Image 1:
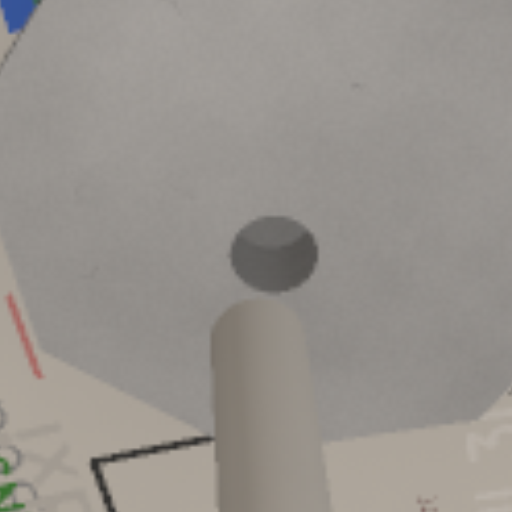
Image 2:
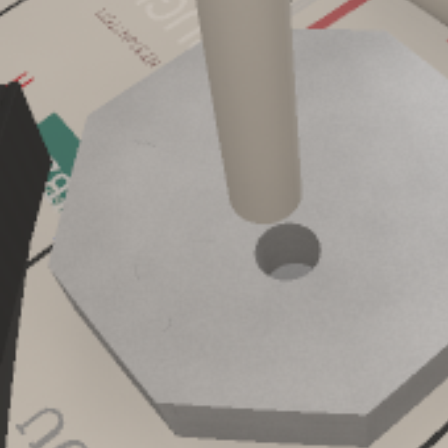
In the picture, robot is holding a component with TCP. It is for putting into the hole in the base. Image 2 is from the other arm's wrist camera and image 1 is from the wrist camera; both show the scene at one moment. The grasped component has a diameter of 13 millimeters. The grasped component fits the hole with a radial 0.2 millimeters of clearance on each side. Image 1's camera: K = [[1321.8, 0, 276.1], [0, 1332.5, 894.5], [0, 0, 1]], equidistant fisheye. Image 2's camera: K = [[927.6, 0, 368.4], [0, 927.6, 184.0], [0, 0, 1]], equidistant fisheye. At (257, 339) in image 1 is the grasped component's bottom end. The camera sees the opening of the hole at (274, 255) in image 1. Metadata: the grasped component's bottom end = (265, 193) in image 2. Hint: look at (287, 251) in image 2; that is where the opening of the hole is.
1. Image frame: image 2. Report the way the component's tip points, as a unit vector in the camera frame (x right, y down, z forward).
[-0.02, 0.58, 0.82]
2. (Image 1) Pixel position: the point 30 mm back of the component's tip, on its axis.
(269, 461)
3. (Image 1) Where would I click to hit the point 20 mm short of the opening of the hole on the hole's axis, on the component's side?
(277, 316)
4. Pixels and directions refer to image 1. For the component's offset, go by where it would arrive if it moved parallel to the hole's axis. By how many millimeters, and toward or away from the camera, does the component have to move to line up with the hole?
1.1 mm toward the camera.
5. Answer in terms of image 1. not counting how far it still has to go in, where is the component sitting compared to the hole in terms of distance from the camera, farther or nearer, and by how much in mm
farther, 1.1 mm
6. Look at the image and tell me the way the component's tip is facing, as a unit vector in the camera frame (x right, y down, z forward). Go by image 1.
[-0.06, -0.80, 0.59]
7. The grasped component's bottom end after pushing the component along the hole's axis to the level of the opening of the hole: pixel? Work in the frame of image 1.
(255, 262)
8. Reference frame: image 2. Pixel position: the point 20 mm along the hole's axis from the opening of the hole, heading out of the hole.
(278, 196)
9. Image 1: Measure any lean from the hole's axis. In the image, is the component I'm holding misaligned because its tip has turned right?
No
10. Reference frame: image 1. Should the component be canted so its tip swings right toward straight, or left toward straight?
Right
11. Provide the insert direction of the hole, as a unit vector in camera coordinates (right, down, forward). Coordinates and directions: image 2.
[0.01, 0.56, 0.83]
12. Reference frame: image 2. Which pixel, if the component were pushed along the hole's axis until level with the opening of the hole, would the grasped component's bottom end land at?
(278, 262)
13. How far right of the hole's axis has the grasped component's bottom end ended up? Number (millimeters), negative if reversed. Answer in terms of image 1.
-2.8
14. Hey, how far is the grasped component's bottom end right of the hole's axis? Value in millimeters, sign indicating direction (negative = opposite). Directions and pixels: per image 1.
-2.8
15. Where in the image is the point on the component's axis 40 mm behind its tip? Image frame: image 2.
(246, 34)
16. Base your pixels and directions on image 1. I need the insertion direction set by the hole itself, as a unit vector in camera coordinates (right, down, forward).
[-0.02, -0.80, 0.60]
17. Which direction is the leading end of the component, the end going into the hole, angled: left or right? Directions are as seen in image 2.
left
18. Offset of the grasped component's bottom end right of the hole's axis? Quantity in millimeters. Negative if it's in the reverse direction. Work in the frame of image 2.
-2.2
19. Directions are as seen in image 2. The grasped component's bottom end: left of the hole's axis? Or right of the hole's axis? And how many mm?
left, 2.2 mm
